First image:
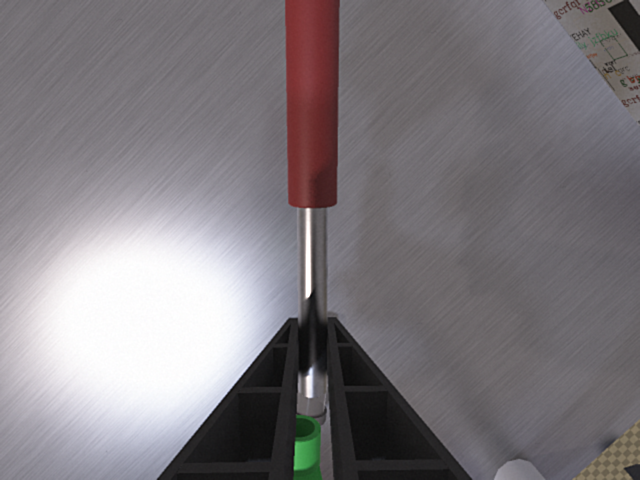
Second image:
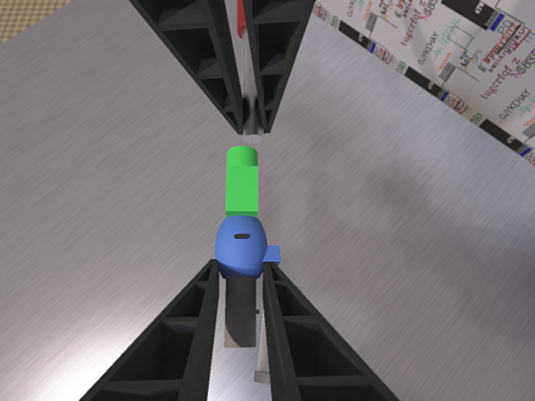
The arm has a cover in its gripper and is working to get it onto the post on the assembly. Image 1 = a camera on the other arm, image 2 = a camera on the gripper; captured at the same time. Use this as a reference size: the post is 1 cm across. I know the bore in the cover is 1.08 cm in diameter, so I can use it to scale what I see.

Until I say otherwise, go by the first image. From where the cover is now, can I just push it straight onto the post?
Not yet. Swing the cover's back end 2.1° further from the camera, pivoting on its leading end. Shift the cover 4.8 mm to the right and 6.7 mm further from the camera. Then push it straight on.
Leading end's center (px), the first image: (299, 427)
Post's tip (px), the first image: (312, 389)
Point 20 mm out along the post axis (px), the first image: (312, 437)
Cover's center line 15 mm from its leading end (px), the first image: (299, 465)
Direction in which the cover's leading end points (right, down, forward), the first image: [0.02, -0.98, -0.21]
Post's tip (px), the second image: (252, 139)
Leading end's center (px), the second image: (242, 152)
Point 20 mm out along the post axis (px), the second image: (253, 175)
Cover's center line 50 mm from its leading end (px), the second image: (241, 254)
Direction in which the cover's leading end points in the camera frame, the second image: [-0.01, -0.94, 0.33]
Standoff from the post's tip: 10.4 mm
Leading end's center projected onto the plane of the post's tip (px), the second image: (242, 133)
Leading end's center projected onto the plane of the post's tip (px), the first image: (299, 400)
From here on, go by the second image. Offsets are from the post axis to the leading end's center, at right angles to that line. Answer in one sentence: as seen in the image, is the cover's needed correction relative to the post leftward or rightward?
Its needed correction is rightward.
